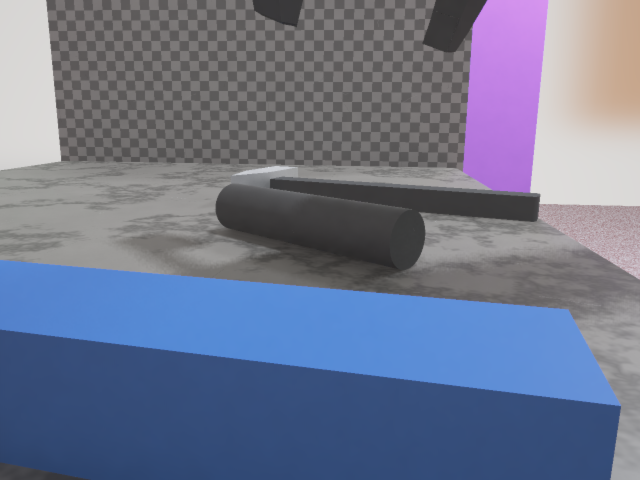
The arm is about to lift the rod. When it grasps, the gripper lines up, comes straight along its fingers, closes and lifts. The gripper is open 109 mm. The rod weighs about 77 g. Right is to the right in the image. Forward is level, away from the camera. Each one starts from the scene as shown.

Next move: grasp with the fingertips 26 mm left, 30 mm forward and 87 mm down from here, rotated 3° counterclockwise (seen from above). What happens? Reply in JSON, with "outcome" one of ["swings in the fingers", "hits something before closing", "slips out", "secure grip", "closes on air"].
{"outcome": "secure grip"}

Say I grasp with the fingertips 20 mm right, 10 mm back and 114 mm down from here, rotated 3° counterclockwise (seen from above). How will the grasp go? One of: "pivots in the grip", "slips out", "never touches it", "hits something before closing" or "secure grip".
hits something before closing

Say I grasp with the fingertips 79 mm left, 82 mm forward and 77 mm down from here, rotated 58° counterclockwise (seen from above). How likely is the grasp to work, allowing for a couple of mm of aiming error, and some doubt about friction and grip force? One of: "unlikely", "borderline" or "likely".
unlikely

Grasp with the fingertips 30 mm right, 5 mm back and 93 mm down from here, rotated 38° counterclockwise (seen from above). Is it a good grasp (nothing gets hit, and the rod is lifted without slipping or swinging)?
No.

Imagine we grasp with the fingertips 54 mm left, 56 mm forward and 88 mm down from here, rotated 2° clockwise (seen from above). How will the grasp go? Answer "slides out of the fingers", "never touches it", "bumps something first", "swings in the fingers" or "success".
success

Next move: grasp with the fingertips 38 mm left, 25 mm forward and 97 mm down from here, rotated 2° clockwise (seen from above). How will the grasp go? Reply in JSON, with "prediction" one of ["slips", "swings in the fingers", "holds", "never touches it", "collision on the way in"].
{"prediction": "holds"}

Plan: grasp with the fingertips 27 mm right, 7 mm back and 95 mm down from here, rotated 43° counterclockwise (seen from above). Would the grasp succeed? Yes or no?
No

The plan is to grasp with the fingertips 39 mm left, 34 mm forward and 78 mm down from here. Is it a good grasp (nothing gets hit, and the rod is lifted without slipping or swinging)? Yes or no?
No

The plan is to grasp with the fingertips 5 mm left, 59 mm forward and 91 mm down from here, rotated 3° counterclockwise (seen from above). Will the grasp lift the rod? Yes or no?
Yes

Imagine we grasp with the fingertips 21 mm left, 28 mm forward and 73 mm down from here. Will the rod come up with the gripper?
No.
